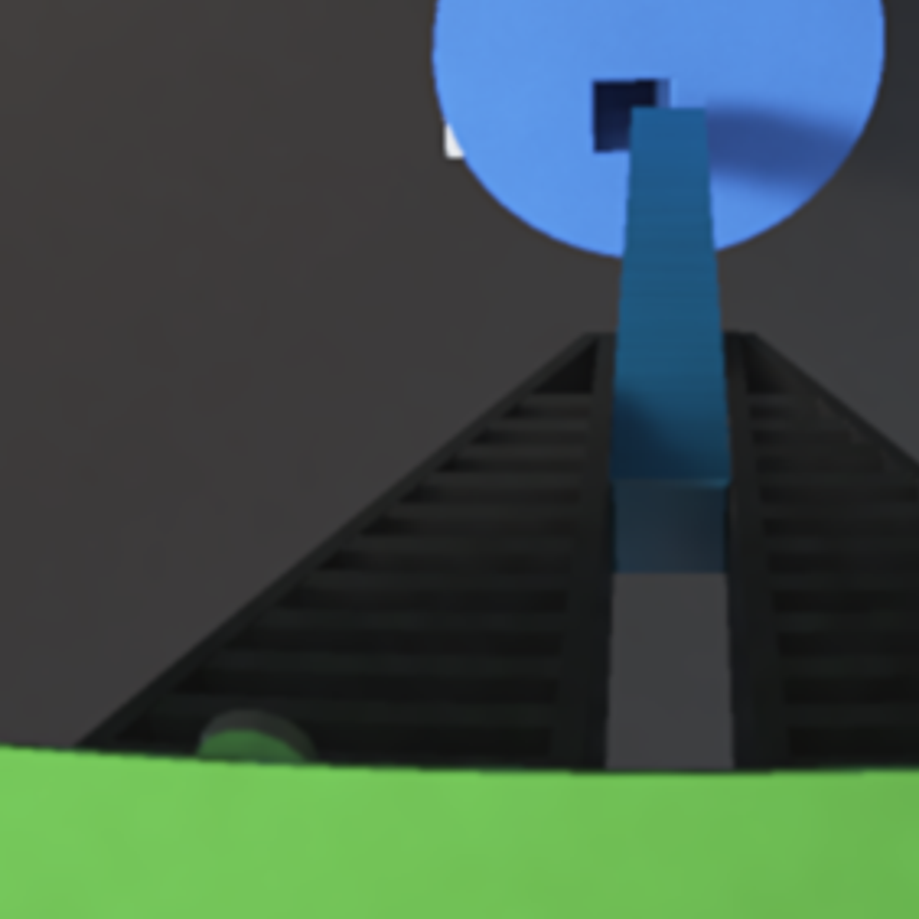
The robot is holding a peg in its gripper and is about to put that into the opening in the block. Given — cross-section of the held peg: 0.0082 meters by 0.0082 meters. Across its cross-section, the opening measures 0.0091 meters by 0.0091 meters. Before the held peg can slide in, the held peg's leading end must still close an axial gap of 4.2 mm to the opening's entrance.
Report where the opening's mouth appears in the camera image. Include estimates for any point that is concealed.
(632, 116)
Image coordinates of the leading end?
(668, 140)
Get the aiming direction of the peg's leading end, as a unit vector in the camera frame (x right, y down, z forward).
[0.02, -0.53, 0.85]
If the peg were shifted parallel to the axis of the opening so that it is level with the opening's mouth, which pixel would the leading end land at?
(664, 127)
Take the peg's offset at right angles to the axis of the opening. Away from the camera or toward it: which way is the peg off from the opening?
away
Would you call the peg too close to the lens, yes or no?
No
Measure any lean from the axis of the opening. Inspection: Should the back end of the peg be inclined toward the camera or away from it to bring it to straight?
The back end should be inclined 1.9° away from the camera.
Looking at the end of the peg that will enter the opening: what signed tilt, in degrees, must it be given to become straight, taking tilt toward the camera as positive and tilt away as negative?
1.9°
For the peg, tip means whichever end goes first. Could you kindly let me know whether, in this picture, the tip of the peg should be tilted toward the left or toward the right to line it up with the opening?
The tip should be tilted toward the left.
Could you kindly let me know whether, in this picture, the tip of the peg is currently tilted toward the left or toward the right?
The tip is tilted toward the right.
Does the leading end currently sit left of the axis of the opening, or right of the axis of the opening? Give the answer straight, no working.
right
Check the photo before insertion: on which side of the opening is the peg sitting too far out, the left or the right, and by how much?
The right, 3.3 mm
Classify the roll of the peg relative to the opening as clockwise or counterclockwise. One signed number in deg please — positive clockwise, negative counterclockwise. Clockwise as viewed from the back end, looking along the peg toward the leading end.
-1.0
